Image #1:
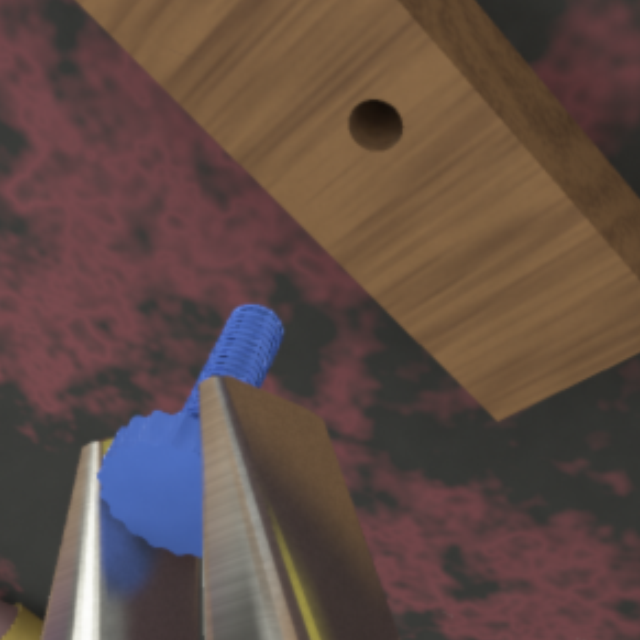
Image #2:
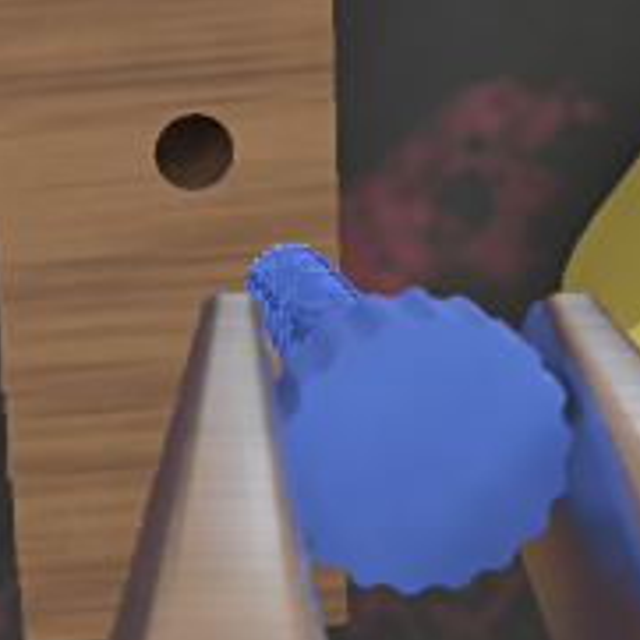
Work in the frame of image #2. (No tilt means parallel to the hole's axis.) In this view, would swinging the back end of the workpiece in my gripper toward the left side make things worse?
No
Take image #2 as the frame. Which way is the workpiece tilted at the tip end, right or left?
Left
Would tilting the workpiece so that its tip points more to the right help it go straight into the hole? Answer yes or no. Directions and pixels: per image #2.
yes
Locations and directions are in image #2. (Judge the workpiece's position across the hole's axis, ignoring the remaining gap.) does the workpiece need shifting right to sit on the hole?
yes
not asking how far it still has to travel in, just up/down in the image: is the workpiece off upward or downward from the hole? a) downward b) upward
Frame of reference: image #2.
b
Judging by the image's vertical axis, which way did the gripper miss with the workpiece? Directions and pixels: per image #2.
Up
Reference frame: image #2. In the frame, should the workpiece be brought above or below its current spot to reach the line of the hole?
Below
